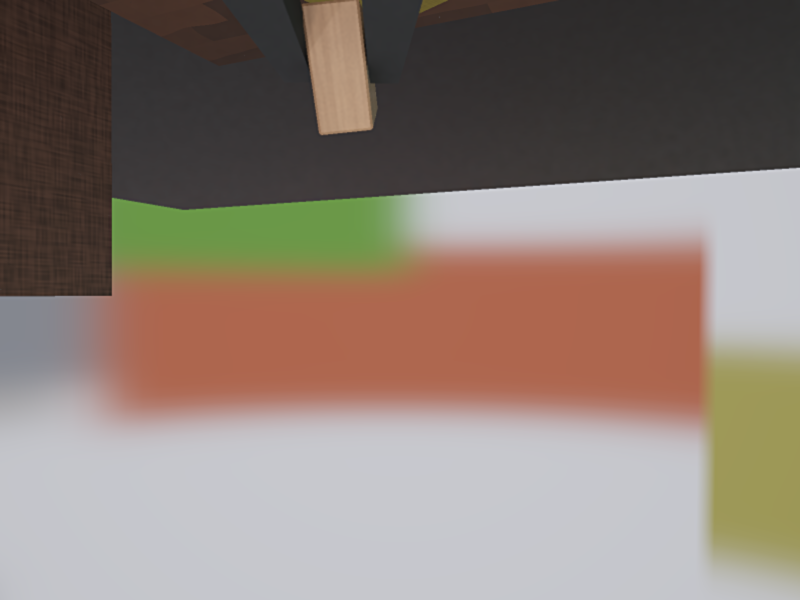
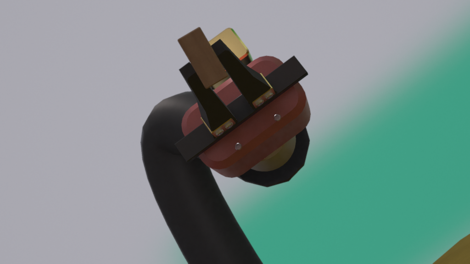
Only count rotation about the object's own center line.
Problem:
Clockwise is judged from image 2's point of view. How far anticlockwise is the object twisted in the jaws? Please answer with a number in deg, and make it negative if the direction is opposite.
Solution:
-6

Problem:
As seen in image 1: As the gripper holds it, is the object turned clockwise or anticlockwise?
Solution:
anticlockwise

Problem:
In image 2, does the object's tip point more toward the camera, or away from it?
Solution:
toward
